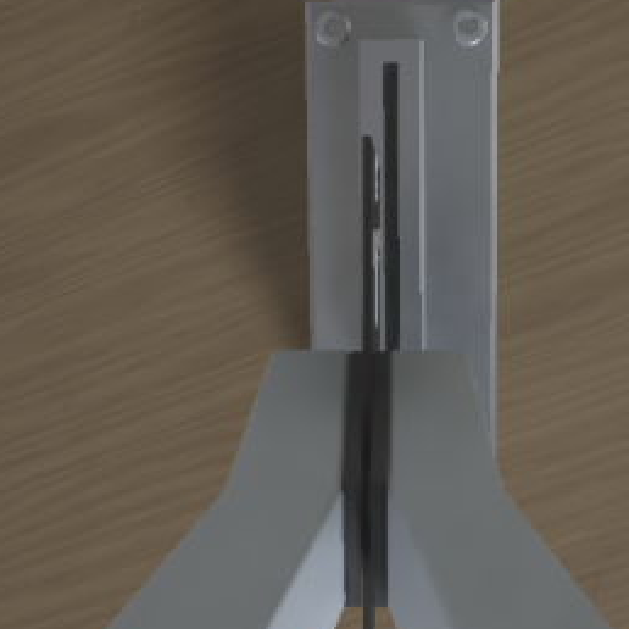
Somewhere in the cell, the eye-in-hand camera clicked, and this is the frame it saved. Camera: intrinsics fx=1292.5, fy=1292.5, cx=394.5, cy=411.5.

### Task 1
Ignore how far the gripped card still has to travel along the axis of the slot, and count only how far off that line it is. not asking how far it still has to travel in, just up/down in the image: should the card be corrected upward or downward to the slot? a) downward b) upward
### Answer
b

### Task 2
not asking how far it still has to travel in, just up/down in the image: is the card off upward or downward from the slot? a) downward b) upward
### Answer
a

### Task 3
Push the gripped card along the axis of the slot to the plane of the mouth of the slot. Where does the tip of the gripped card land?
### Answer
[389, 324]

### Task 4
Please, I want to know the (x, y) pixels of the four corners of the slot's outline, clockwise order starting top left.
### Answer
[383, 62], [398, 62], [399, 369], [385, 369]

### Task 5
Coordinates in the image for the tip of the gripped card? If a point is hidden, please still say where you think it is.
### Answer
[378, 338]

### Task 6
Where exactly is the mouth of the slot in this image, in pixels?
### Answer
[391, 218]

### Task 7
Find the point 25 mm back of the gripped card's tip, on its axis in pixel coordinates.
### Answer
[375, 353]

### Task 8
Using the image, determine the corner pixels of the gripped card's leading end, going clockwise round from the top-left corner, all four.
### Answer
[375, 180], [380, 180], [381, 491], [375, 491]

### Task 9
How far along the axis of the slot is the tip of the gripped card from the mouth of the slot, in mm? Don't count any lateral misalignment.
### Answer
Hard to tell when looking along the axis: probably 18 to 43 mm. A look from the side would settle it.

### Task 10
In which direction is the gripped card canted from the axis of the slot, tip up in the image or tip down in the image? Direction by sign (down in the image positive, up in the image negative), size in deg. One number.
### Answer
0
